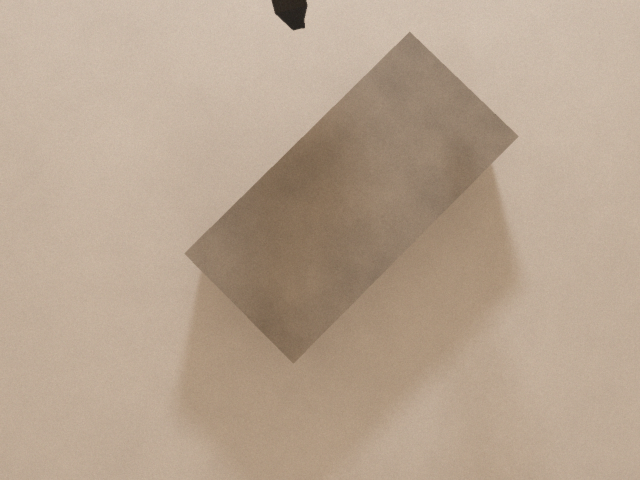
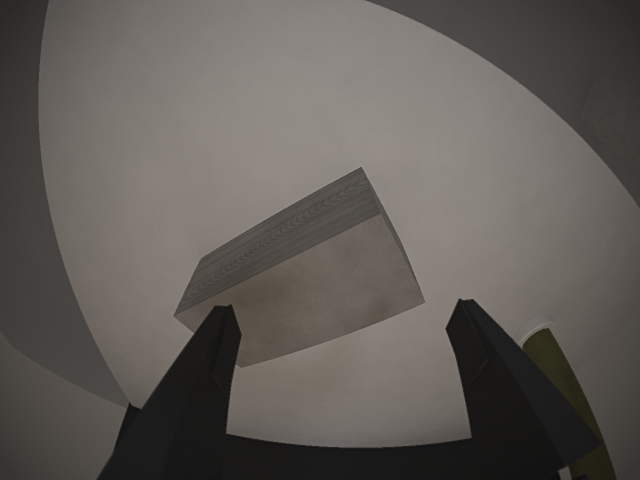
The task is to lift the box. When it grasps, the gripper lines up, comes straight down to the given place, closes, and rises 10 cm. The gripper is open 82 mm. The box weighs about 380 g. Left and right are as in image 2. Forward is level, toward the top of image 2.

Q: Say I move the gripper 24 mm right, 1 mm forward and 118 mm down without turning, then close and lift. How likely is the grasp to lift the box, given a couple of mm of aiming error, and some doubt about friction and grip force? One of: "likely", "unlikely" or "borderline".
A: unlikely
